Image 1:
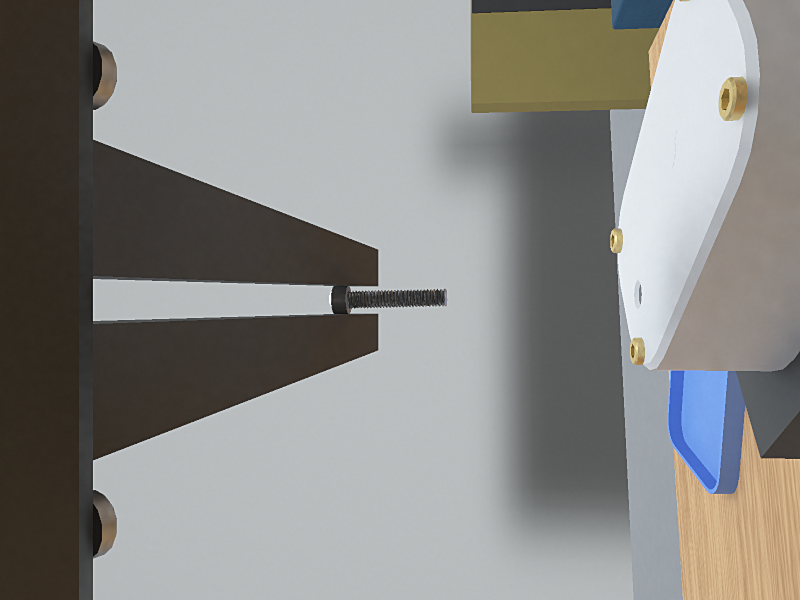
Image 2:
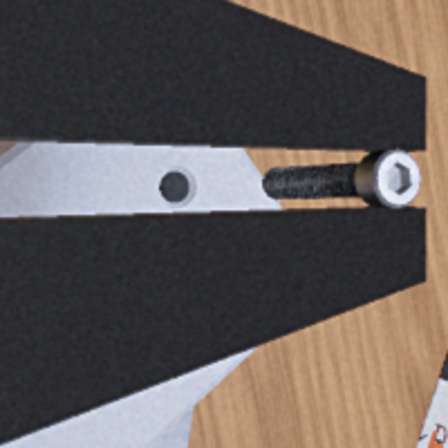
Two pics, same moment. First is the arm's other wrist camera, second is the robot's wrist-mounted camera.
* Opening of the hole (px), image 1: (637, 294)
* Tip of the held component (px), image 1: (446, 297)
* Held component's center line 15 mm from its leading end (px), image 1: (354, 299)
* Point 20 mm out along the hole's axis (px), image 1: (512, 294)
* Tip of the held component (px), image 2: (275, 183)
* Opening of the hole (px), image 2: (176, 187)
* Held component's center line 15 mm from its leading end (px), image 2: (372, 179)
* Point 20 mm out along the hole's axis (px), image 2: (261, 188)
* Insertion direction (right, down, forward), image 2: [-0.58, 0.00, 0.81]
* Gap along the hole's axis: 30.7 mm
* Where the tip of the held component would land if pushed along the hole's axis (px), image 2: (141, 182)
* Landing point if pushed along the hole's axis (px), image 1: (644, 297)

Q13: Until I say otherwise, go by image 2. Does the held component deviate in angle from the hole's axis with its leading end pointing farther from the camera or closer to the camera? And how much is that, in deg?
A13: Closer, 3 degrees

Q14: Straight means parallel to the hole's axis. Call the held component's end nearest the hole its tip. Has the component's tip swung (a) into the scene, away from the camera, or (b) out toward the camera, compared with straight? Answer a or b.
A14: b

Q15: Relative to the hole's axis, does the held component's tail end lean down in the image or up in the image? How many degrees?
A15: Up, 1 degree

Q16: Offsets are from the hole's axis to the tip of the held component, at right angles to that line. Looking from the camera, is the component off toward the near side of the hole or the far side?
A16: Near side

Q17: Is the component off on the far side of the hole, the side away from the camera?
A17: No

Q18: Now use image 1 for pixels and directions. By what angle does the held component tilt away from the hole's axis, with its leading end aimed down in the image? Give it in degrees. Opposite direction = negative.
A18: -1

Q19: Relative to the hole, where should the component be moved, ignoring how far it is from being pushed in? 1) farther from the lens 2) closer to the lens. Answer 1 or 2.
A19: 1

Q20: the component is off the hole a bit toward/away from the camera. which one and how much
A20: toward, 4.0 mm
